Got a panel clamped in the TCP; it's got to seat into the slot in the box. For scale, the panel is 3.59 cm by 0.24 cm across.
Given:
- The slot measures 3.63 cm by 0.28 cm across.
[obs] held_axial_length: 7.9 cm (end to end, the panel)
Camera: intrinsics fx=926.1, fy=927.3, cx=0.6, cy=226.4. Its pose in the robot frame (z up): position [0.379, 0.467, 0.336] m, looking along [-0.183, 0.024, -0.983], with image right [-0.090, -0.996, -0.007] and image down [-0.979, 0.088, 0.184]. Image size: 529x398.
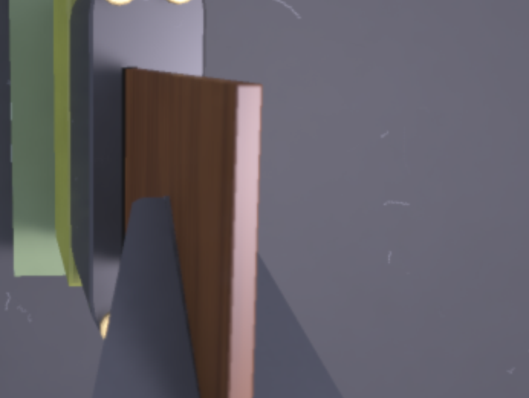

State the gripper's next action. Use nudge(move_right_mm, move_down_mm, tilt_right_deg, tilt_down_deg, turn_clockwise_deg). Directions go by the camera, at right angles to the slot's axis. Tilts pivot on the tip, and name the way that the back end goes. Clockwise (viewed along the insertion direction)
nudge(0.0, 0.0, 0, 0, 0)

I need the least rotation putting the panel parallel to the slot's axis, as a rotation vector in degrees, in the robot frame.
[0, 0, 0]

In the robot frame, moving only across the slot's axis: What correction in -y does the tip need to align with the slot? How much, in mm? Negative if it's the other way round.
0.0

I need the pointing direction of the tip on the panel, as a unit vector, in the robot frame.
[0.00, 0.00, -1.00]

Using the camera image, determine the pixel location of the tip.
(132, 170)

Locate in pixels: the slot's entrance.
(129, 167)

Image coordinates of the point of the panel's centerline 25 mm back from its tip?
(154, 191)

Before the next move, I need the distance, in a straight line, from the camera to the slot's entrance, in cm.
17.1 cm

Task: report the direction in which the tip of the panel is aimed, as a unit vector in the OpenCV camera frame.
[0.00, -0.19, 0.98]

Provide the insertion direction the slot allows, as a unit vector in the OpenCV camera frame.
[0.01, -0.18, 0.98]

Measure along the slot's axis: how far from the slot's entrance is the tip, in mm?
Hard to tell from nearly end-on: roughly 0 to 7 mm. A side view would settle it.

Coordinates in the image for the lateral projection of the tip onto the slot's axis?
(132, 170)

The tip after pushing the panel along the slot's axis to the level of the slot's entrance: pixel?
(129, 167)

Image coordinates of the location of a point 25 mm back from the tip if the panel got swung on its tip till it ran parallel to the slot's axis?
(154, 190)
